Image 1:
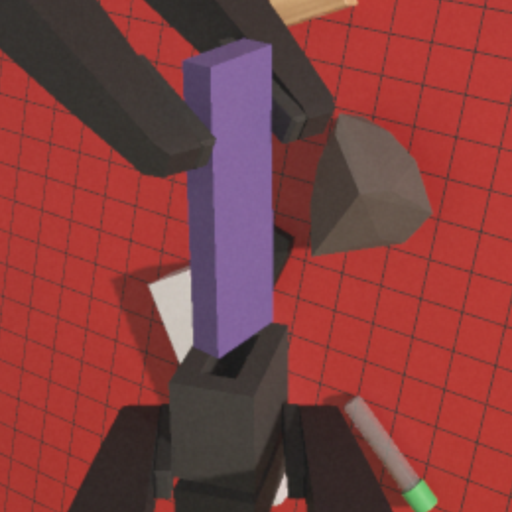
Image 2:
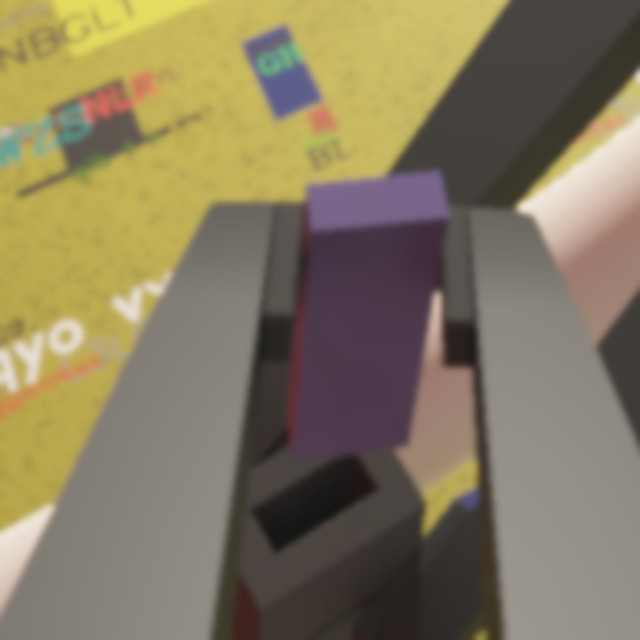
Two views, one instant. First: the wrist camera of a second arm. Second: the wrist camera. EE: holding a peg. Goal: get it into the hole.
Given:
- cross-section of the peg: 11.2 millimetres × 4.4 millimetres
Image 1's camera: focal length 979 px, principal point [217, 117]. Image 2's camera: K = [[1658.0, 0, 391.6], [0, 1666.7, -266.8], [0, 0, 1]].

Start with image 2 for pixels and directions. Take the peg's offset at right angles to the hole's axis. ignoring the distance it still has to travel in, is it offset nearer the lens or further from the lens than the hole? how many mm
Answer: further from the lens, 4.2 mm

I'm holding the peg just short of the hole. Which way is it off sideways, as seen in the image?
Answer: Right.

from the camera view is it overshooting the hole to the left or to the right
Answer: to the right

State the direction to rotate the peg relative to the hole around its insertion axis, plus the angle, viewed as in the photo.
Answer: counterclockwise, 23°

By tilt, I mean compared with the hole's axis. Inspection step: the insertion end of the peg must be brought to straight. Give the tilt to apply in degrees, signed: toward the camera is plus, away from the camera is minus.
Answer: -2°

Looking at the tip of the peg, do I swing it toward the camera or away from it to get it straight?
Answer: Away

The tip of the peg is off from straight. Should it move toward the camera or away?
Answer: away

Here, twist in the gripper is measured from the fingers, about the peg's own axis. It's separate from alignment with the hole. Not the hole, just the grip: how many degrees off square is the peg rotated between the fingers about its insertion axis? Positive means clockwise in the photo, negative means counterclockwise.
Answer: -10°
